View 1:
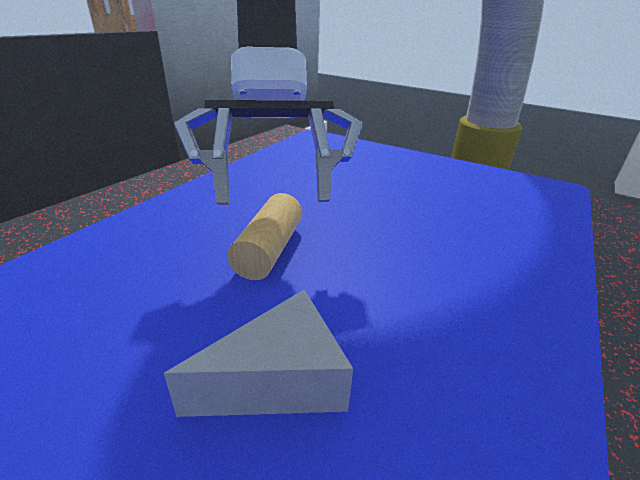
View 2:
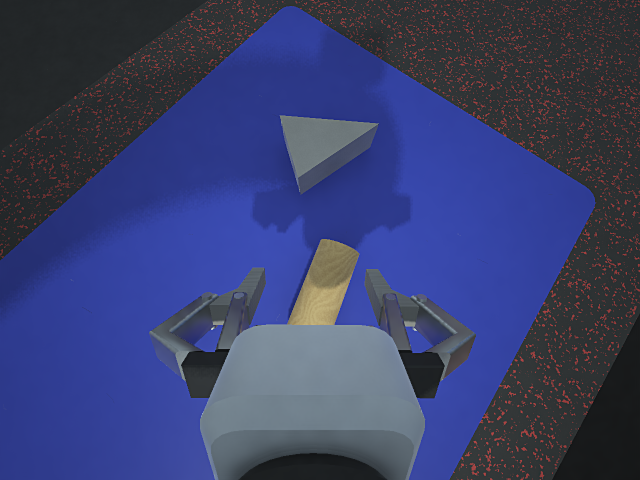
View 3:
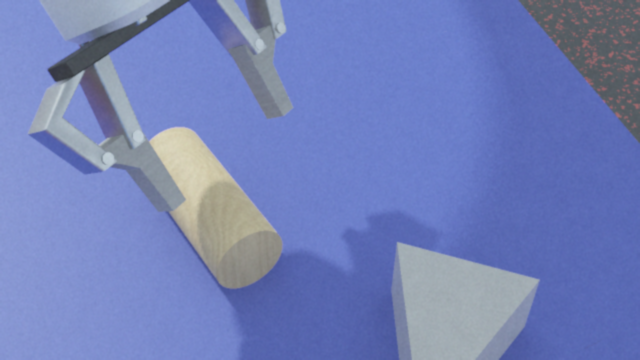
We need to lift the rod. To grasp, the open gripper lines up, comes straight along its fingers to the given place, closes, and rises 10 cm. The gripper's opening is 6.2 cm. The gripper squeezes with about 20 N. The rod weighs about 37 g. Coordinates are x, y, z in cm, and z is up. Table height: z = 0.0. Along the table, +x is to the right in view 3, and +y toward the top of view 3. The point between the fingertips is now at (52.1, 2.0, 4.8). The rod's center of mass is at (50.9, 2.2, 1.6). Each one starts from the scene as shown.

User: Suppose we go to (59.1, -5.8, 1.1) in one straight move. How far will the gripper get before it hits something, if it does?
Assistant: About 8.0 cm

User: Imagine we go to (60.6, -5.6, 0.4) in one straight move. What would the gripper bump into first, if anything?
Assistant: The triangular block

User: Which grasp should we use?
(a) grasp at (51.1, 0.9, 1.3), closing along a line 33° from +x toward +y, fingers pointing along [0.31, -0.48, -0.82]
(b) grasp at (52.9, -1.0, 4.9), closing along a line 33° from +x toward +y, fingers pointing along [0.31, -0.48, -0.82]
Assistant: (a)

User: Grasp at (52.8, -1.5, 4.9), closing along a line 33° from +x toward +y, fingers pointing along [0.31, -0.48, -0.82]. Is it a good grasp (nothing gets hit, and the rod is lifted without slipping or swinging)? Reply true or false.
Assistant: false

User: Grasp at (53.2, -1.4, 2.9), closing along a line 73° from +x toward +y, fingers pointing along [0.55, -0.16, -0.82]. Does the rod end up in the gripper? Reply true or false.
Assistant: false

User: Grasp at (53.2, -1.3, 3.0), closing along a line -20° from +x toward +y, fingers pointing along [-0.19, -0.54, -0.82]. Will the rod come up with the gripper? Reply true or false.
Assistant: false

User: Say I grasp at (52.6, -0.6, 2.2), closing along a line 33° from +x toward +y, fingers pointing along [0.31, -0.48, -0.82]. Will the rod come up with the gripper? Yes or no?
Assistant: Yes

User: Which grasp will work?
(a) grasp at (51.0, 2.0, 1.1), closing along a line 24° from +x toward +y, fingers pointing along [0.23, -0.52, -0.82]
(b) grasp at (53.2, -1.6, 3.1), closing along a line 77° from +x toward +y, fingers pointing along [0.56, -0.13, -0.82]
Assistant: (a)

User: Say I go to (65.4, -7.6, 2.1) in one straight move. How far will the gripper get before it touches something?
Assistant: About 11.1 cm

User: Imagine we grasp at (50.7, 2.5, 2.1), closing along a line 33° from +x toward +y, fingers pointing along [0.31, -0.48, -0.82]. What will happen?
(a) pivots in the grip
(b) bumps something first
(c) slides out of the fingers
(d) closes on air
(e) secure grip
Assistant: e

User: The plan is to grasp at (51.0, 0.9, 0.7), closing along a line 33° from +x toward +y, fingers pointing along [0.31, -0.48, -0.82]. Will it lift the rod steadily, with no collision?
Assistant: Yes
